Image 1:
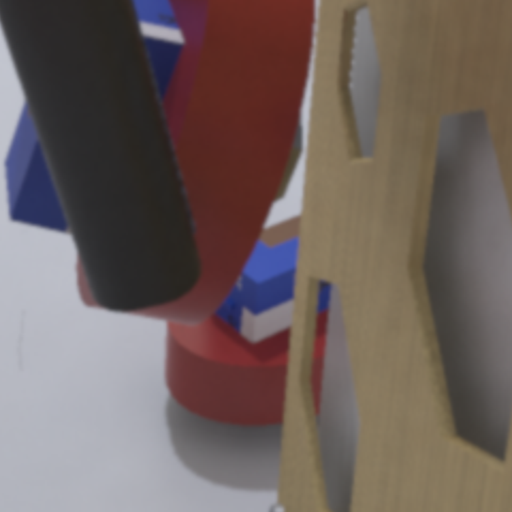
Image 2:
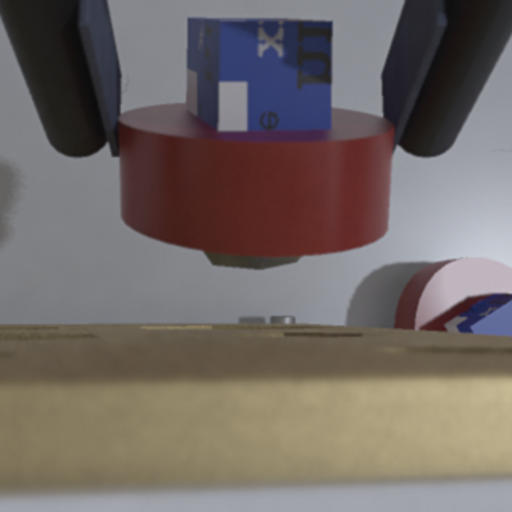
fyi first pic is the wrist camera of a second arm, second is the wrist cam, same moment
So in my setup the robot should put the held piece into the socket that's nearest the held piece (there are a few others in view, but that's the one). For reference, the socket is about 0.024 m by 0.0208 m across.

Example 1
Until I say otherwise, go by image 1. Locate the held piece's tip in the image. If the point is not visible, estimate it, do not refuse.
(282, 149)
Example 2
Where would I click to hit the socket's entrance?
(357, 81)
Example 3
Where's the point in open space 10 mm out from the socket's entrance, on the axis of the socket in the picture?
(286, 82)
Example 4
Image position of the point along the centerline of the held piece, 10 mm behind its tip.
(213, 134)
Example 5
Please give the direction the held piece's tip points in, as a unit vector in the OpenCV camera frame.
[0.93, 0.25, 0.28]
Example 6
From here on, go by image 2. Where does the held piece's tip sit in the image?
(250, 258)
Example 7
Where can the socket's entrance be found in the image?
(305, 334)
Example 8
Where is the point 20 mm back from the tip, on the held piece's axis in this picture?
(252, 121)
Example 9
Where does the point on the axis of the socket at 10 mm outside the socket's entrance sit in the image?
(305, 264)
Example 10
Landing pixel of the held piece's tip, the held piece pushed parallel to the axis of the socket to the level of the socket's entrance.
(250, 333)
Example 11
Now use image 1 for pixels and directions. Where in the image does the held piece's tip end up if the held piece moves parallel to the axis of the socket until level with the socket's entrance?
(364, 148)
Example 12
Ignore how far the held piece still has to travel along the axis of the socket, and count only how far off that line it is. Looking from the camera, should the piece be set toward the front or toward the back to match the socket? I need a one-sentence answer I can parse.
It should be set toward the back.
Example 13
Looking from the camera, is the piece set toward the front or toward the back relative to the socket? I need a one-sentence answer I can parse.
It is set toward the front.
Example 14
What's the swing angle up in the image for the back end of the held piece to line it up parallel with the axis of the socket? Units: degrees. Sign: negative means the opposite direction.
-13
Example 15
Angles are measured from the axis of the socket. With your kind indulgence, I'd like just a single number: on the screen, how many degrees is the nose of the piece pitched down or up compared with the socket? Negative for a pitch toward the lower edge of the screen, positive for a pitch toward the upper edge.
-13°
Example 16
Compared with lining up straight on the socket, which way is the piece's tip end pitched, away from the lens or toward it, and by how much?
Away from the lens, 10°
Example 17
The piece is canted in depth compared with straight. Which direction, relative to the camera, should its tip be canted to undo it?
Toward the camera
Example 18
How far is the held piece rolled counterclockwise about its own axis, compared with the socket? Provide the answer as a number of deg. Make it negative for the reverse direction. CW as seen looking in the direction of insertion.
-1
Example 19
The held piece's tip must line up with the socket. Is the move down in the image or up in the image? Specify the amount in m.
0.0090 m up
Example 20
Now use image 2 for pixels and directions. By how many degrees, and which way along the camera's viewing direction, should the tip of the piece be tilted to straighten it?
16° toward the camera
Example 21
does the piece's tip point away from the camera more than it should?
yes
